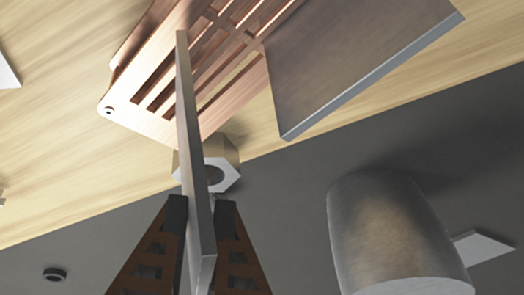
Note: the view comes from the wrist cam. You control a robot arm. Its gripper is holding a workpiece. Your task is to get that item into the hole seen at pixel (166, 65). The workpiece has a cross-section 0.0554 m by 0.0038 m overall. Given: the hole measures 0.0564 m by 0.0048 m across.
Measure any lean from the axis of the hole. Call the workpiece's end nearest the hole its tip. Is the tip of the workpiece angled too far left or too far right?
Too far left
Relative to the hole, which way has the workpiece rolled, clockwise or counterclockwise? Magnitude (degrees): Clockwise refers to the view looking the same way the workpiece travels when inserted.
counterclockwise, 34°
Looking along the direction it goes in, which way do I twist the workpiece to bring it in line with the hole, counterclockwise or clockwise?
Twist it 34° clockwise.
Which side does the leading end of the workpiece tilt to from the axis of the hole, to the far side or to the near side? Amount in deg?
near side, 5°
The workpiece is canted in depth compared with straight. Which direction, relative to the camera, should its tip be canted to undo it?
Away from the camera
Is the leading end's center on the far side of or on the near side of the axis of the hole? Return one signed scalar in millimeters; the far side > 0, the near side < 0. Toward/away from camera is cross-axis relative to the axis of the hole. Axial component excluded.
4.3
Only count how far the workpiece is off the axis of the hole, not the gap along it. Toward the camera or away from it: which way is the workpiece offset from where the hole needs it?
Away
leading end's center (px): (179, 80)
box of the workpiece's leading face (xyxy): [175, 29, 185, 120]
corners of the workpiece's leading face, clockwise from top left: (175, 29), (185, 29), (183, 120), (175, 120)
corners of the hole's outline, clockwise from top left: (201, 16), (211, 22), (137, 105), (128, 101)
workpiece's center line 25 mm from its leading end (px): (185, 128)
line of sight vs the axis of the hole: 40°
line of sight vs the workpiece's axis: 47°
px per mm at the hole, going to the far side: 1.8
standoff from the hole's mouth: 3.9 mm
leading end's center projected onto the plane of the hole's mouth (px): (180, 74)
